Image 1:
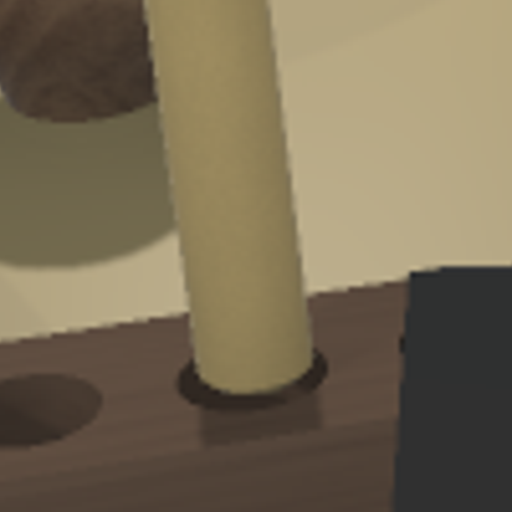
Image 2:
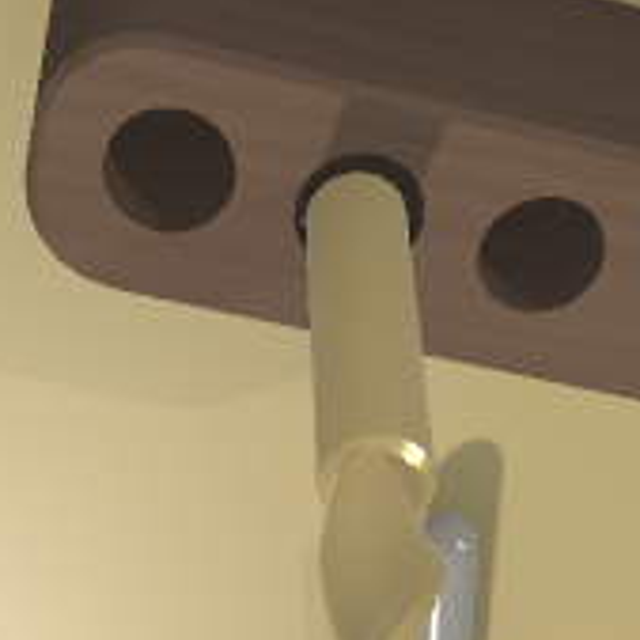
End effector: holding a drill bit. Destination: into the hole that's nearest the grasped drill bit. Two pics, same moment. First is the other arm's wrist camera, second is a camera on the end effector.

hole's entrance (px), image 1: x=252, y=374
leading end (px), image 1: x=256, y=372
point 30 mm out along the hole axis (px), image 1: x=213, y=92
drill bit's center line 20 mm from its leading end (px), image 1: x=231, y=187
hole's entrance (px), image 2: x=359, y=215
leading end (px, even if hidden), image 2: x=355, y=214
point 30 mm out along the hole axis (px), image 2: x=372, y=373
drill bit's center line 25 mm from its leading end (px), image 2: x=365, y=344
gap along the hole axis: 0.1 mm
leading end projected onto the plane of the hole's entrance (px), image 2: x=355, y=213
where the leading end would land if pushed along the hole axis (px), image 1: x=257, y=374
